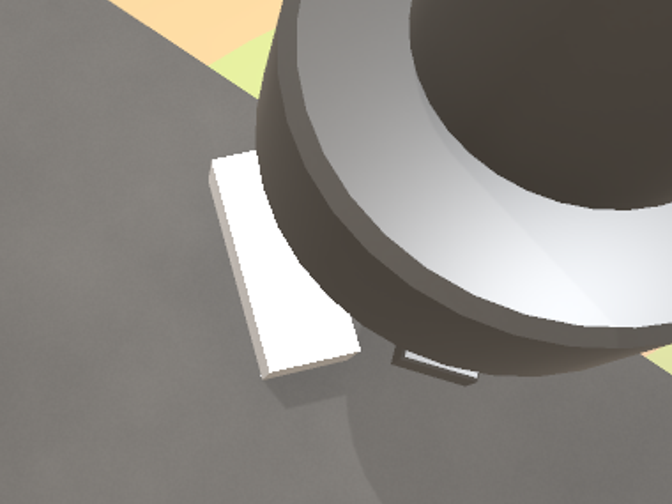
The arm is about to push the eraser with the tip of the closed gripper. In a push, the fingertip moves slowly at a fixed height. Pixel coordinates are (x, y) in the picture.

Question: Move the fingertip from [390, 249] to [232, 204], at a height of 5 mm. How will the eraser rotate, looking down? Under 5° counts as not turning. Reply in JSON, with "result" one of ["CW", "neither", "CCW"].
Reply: {"result": "CCW"}
